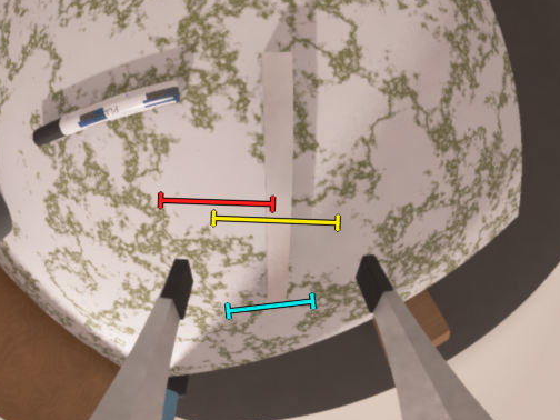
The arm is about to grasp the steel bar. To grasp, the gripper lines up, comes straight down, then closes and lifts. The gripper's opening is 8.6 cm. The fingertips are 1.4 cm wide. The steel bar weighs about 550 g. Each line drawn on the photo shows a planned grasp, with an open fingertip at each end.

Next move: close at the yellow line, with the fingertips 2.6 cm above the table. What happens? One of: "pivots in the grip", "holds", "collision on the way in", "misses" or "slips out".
misses
